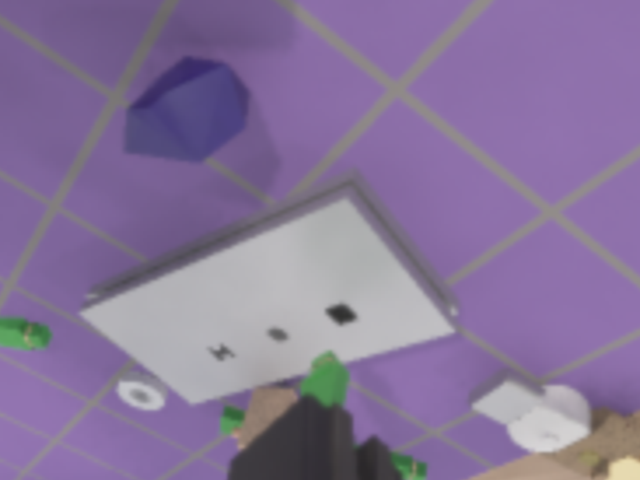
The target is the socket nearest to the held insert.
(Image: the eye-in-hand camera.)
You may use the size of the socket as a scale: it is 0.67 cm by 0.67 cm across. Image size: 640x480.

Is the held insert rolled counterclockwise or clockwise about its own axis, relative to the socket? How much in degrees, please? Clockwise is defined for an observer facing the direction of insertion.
Hard to tell from this view: probably between 40° clockwise and 12° counterclockwise. A closer look or another angle would help.
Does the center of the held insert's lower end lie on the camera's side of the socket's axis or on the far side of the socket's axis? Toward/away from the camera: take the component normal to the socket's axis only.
Far side
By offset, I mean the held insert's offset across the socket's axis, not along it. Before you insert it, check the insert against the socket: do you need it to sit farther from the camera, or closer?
Closer
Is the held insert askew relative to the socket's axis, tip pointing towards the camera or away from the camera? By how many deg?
Away, 23°
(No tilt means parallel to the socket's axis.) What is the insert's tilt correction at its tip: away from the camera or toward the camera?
The tip needs 23° toward the camera.
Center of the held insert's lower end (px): (327, 363)
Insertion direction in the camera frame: [0.22, -0.81, 0.55]
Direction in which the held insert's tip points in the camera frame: [0.08, -0.55, 0.83]
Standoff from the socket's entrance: 13 mm
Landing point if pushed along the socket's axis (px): (339, 320)
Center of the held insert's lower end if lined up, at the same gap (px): (330, 358)
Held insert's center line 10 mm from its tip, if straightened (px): (318, 398)
